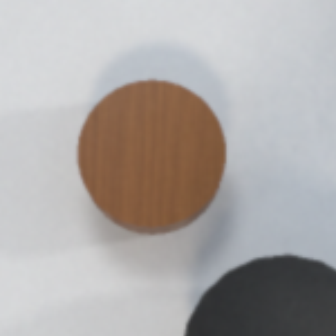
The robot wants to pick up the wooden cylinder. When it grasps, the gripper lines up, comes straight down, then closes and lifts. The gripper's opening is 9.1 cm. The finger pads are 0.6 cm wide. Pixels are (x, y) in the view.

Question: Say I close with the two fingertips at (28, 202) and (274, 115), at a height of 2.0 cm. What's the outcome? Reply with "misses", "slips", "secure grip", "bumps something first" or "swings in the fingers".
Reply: secure grip
